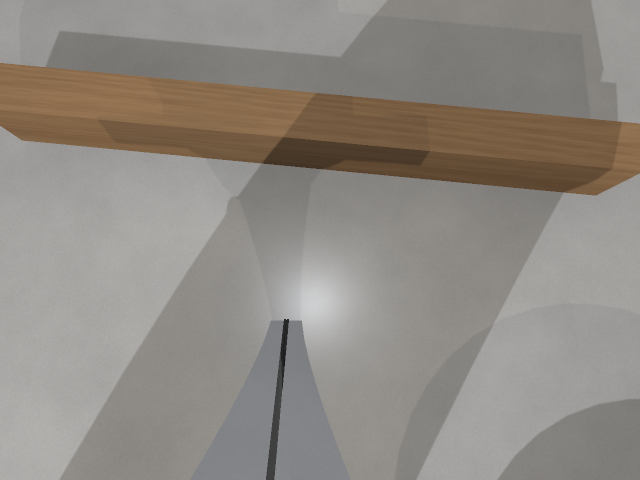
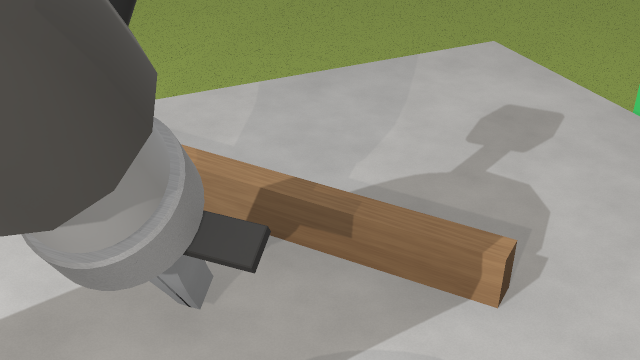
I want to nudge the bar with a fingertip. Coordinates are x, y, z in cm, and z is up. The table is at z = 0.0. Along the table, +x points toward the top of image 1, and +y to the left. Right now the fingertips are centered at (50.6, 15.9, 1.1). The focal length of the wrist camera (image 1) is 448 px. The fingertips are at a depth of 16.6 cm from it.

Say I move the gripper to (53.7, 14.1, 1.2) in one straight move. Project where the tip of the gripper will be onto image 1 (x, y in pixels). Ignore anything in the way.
(337, 254)

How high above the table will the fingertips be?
1.2 cm

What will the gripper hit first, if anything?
Nothing
